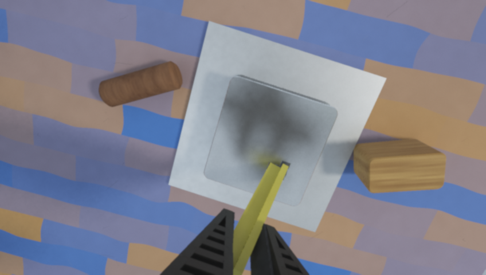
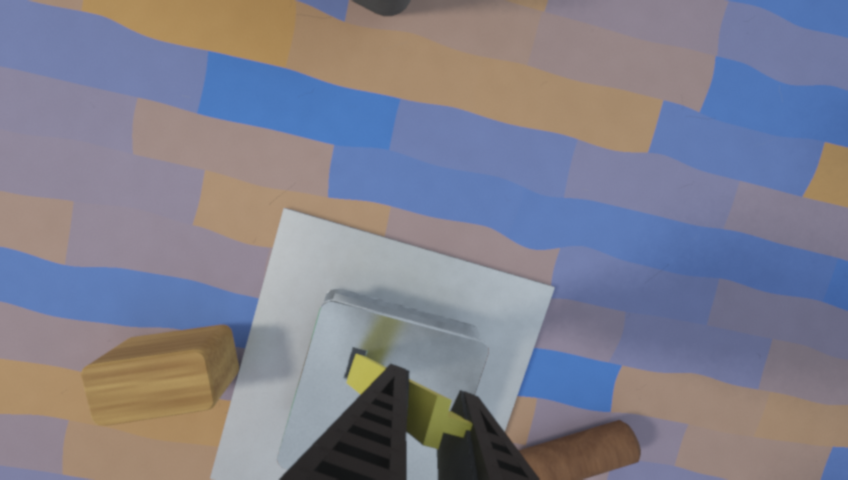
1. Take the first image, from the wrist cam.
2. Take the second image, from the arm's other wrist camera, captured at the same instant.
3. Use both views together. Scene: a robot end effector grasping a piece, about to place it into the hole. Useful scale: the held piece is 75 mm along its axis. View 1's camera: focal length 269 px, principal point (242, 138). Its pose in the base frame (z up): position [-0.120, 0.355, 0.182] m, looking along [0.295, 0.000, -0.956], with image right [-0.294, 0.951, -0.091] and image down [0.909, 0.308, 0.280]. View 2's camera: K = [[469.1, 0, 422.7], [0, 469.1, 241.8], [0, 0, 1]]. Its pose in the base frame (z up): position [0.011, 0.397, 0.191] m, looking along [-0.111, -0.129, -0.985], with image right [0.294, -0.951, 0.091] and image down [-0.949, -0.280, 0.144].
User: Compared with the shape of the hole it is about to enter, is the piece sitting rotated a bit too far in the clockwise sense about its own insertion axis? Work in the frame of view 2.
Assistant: Yes
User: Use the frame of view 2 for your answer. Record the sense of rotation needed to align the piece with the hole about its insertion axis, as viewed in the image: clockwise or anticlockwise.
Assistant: anticlockwise
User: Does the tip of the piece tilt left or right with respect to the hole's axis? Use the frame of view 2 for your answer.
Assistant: left
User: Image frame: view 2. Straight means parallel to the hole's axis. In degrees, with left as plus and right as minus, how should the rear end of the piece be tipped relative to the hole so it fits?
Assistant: +16°
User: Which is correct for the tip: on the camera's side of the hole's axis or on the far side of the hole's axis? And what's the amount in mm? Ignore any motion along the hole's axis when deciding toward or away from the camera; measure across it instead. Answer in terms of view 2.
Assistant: far side, 1 mm
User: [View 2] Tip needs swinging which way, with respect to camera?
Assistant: Toward the camera.
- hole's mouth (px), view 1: (277, 169)
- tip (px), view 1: (277, 168)
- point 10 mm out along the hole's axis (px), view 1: (277, 175)
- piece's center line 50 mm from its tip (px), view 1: (248, 227)
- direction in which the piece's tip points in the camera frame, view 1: [0.38, -0.47, 0.80]
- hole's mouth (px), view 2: (364, 367)
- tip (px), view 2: (364, 372)
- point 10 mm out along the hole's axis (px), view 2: (363, 378)
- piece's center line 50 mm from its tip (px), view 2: (412, 401)
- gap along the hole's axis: 2 mm
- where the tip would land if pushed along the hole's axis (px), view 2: (364, 370)
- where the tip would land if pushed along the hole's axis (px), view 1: (277, 167)
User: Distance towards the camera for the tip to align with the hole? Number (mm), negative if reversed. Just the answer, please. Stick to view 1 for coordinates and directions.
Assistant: -1
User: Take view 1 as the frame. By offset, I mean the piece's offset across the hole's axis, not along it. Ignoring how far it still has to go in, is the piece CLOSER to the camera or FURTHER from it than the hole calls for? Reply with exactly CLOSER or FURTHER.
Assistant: CLOSER
